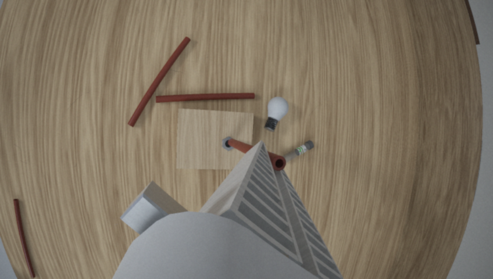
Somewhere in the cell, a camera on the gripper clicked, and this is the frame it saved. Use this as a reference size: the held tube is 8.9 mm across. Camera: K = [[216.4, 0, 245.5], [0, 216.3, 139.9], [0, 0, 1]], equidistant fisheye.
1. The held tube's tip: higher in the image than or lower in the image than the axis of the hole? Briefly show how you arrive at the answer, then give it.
Tip at [231, 142], hole at [228, 143]
Gap along the axis ≈ 6.0 mm
Pushed straight in, it lands at [230, 141]
Its miss has a component of 1.8 px up in the image
Scale that way ≈ 0.83 px/mm
Offset = 1.8 / 0.83 = 2.2 mm
Answer: Higher
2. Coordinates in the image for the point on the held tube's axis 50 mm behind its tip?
[242, 147]
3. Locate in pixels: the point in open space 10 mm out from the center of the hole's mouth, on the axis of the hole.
[230, 144]
